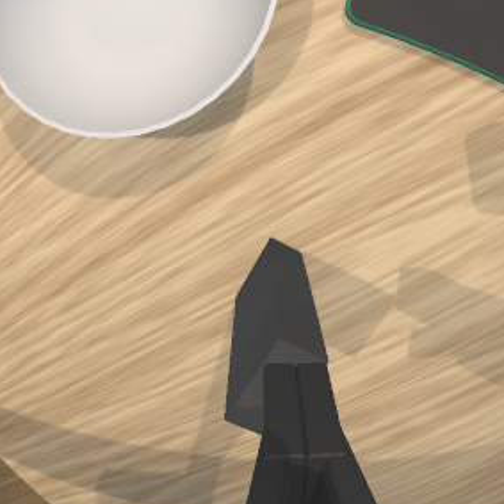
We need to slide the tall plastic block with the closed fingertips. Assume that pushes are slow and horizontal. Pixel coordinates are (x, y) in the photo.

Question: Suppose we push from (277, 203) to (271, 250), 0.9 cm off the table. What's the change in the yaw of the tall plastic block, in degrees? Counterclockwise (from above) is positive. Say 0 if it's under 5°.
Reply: 0

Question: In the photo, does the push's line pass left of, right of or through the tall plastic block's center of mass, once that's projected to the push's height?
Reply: Through it

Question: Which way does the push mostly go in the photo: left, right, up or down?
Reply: down
